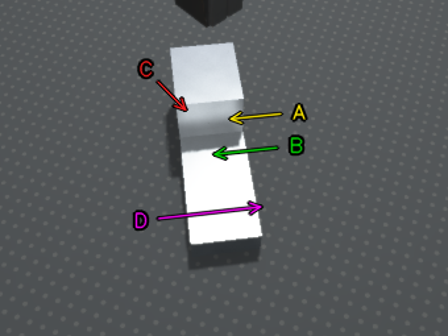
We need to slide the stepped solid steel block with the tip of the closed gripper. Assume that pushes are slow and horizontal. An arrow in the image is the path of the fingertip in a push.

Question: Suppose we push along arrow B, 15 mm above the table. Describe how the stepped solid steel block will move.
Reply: It slides, and turns clockwise by about 25° (seen from above).
